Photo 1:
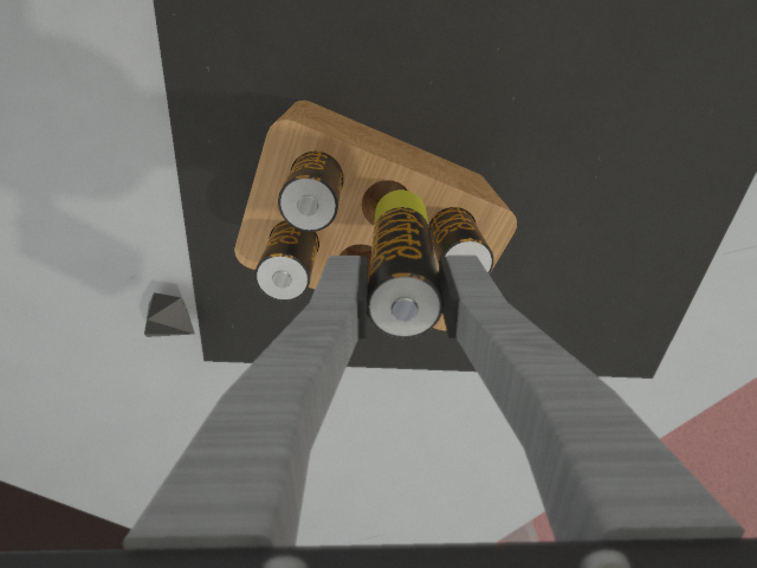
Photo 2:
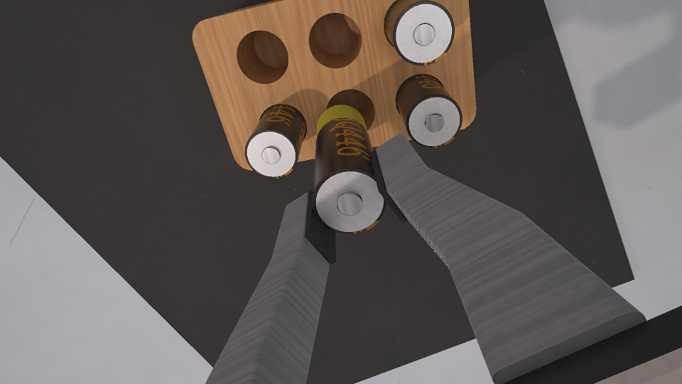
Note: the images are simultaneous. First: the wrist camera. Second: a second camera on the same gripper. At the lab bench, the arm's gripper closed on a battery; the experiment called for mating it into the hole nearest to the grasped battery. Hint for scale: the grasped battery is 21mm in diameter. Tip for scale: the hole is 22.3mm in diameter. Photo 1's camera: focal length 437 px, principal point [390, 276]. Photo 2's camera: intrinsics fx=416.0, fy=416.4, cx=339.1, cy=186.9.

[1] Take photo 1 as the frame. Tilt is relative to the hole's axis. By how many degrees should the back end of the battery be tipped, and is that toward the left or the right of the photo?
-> 3.3°, toward the right.
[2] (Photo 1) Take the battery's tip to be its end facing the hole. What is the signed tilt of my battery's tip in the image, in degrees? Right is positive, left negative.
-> 3.3°
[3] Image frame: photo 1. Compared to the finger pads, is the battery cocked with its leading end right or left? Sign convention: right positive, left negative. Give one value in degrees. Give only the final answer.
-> 1.7
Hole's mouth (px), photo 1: [387, 205]
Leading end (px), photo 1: [400, 214]
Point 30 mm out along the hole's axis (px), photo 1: [390, 232]
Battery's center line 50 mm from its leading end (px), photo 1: [403, 272]
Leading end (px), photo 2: [341, 128]
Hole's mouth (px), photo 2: [350, 113]
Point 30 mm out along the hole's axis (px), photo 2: [350, 136]
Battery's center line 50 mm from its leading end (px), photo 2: [346, 174]
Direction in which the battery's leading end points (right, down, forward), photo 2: [-0.03, -0.42, 0.91]
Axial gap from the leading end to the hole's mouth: 11.7 mm
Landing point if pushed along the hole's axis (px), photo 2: [341, 120]
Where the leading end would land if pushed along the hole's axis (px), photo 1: [398, 204]
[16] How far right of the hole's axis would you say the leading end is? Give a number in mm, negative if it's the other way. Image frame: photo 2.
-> -4.0
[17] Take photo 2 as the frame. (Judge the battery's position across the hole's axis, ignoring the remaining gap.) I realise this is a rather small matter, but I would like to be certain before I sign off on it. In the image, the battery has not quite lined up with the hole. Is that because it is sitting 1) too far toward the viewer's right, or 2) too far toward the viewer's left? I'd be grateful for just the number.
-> 2
